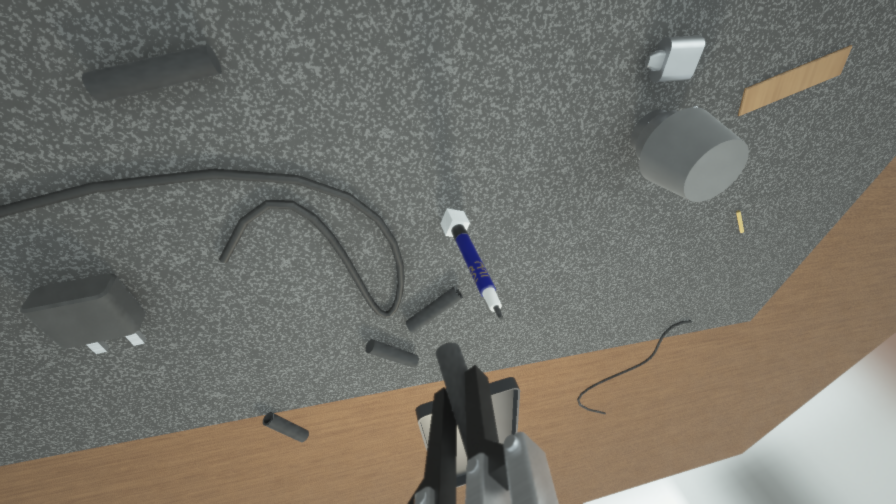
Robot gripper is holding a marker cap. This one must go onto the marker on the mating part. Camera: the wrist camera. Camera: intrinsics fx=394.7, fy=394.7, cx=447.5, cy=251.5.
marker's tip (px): [501, 318]
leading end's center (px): [447, 350]
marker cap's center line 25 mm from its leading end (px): [463, 396]
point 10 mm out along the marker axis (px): [508, 332]
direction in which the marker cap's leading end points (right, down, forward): [-0.27, -0.63, 0.73]
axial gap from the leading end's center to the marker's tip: 14 mm
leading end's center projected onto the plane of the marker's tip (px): [440, 327]
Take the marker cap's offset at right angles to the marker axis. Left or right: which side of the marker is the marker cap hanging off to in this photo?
left
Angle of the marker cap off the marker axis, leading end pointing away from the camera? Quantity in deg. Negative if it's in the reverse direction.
0
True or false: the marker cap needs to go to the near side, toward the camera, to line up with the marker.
False
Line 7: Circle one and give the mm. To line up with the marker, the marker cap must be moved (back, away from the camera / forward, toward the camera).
Back, away from the camera, 13 mm
